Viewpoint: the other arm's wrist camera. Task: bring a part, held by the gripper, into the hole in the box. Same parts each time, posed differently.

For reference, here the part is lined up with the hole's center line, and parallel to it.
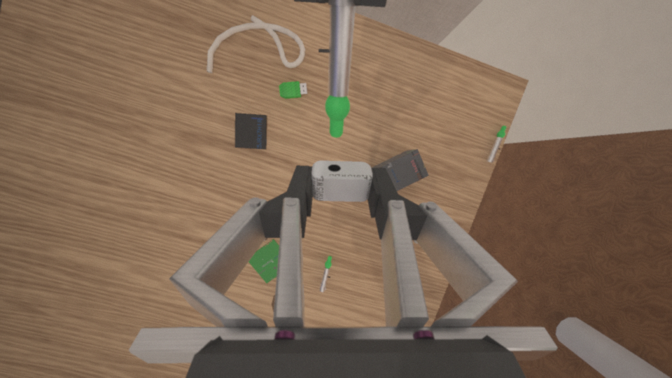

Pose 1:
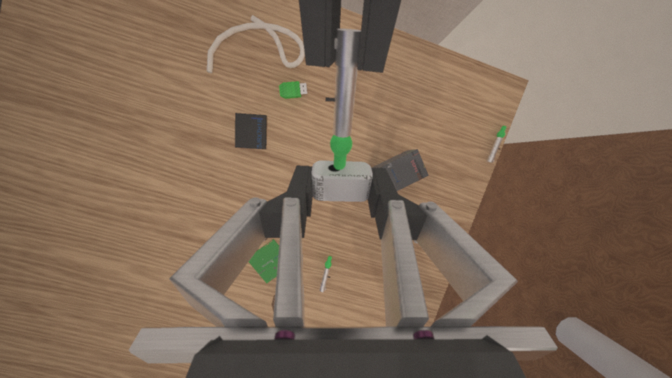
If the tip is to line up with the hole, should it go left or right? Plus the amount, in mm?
2.6 mm left
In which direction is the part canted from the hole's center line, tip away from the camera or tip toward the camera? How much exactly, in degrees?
1° toward

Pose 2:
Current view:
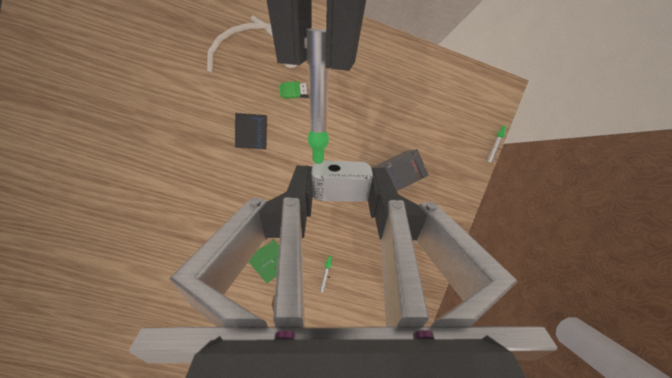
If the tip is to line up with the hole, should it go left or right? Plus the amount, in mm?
8.5 mm right
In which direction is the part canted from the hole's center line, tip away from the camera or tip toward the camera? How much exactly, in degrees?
0°

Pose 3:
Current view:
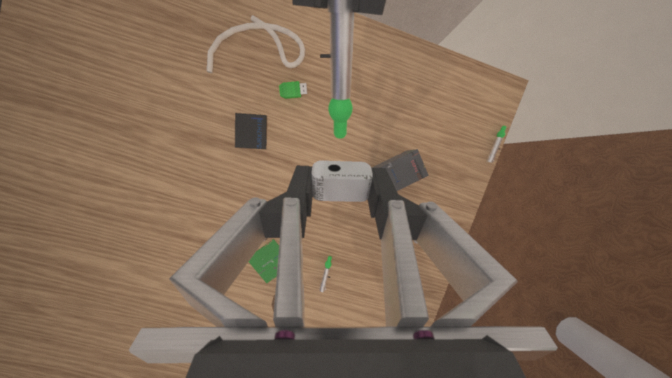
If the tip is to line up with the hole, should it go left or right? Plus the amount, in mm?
1.9 mm left
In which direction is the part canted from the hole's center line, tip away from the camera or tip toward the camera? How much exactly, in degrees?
2° away

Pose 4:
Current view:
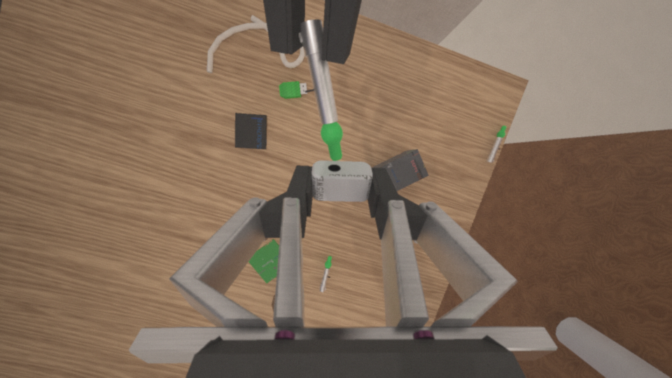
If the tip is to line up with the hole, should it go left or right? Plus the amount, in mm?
1.0 mm left
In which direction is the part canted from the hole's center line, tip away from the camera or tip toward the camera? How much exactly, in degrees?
15° toward

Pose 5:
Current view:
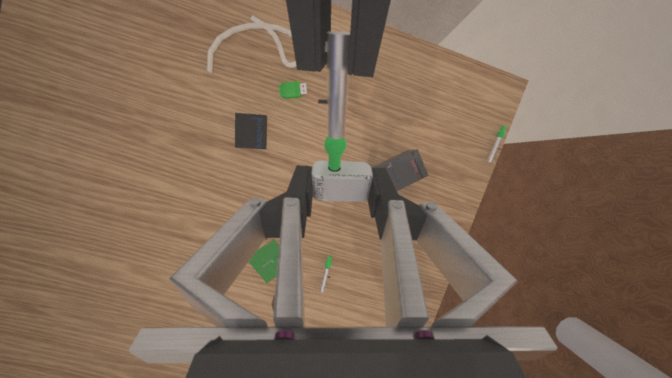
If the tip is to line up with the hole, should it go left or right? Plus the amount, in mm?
0.0 mm
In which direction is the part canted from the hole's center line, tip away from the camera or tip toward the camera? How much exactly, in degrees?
0°

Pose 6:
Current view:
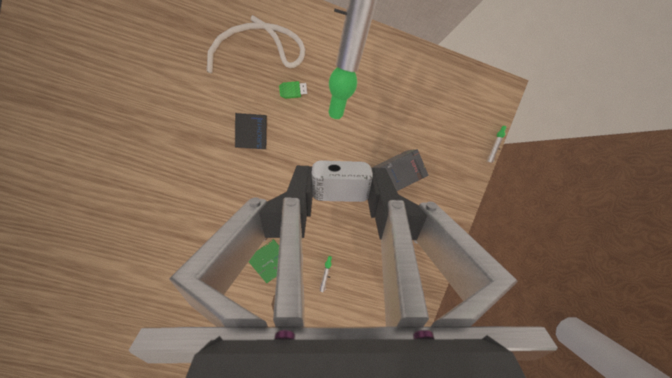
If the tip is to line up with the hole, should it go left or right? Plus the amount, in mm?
0.9 mm right
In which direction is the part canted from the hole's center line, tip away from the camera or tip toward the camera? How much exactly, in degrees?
0°

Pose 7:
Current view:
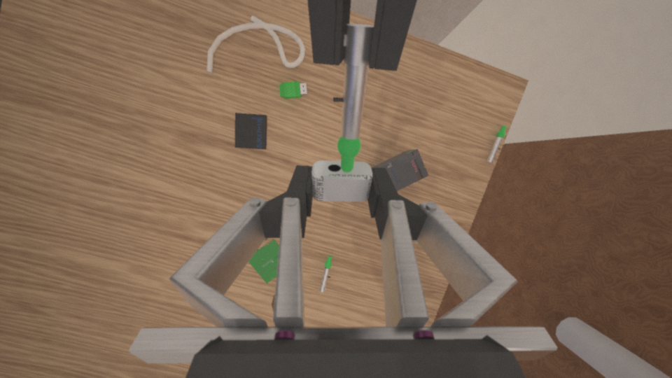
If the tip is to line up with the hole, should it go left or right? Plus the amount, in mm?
6.2 mm left
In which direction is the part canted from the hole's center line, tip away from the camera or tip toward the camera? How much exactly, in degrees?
0°
